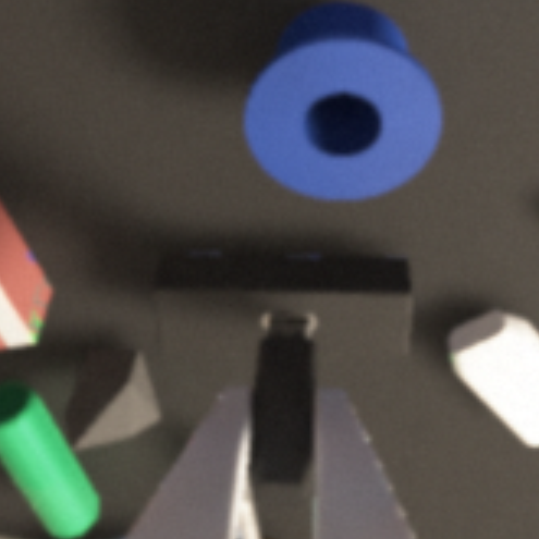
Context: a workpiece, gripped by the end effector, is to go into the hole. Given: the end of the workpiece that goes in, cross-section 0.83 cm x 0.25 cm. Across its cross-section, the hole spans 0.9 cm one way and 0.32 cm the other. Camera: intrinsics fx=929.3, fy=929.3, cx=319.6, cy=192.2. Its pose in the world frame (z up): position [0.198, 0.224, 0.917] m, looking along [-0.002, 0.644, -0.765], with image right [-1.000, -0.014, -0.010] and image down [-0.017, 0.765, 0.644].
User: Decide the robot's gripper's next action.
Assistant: It's lined up and straight, so guide it straight in.
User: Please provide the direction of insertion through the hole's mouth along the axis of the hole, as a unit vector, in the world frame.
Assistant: [0.00, 0.14, -0.99]
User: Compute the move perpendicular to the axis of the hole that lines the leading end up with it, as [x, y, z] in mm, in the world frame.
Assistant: [0.0, 0.1, 0.0]
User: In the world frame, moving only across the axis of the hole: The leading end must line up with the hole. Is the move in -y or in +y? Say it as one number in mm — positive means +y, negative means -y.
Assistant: 0.1
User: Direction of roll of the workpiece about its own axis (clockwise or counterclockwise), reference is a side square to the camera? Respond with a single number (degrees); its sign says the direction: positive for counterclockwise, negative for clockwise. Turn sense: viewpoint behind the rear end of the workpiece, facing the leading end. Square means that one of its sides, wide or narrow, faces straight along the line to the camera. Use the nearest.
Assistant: 3
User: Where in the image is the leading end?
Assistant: (289, 326)
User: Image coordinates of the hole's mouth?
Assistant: (289, 321)
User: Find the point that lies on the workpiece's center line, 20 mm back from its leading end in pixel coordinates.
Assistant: (284, 400)
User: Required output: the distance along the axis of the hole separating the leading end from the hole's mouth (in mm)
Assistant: 1.6
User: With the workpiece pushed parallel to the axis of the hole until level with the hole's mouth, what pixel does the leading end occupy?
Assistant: (289, 321)
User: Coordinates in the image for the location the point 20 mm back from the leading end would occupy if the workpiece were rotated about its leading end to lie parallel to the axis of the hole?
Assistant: (284, 400)
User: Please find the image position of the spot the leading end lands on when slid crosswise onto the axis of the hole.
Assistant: (289, 327)
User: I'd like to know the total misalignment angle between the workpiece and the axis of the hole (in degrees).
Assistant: 0
